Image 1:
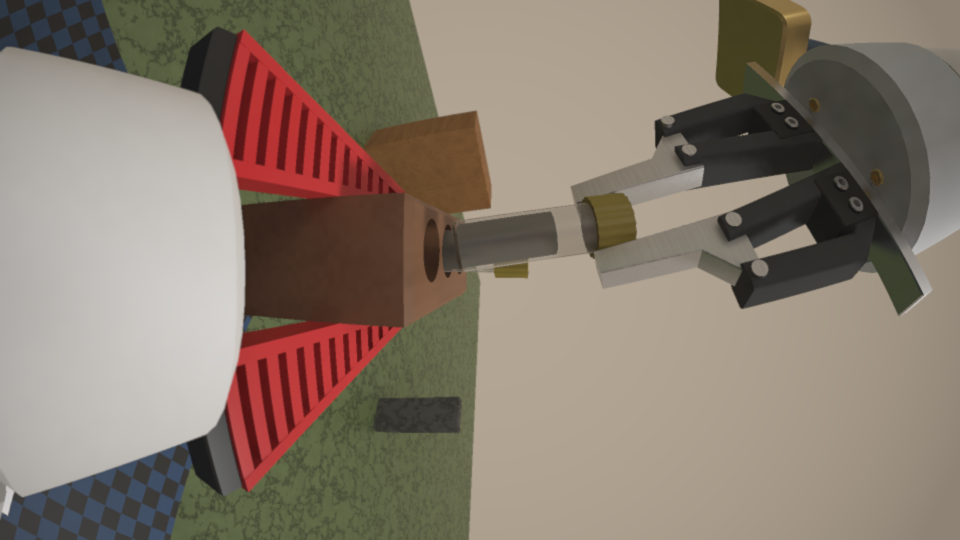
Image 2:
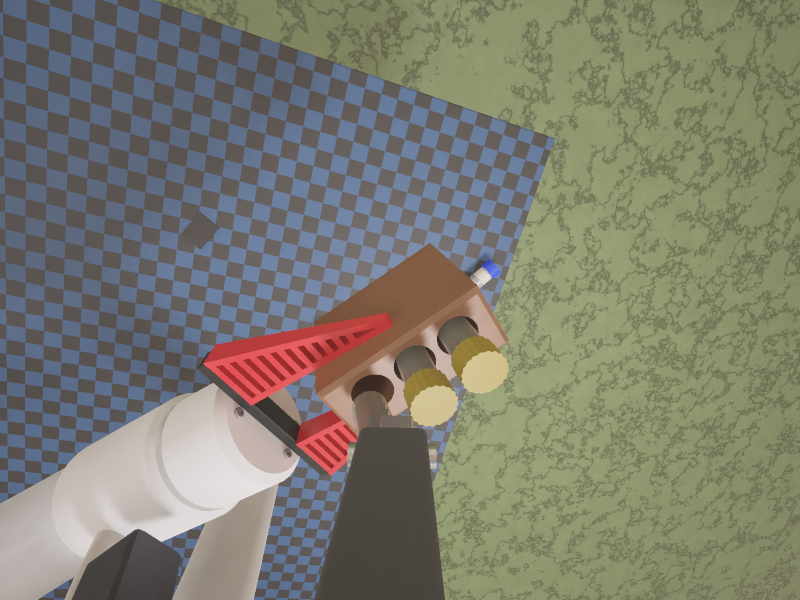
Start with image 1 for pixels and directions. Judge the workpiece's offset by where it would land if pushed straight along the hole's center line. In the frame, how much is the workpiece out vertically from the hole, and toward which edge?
1 mm, toward the top edge
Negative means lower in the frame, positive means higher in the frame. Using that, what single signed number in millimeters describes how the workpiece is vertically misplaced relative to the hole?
+1 mm
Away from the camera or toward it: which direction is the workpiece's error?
Toward the camera.
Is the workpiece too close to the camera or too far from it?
Too close
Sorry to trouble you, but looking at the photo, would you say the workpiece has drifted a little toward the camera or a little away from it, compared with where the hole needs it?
toward
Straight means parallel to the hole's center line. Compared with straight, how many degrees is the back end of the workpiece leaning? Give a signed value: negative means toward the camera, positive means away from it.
+7°
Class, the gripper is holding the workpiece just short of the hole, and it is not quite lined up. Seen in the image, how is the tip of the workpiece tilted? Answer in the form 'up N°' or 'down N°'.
down 9°
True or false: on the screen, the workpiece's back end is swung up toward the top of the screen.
True
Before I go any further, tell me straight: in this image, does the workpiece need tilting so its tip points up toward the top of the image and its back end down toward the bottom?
Yes
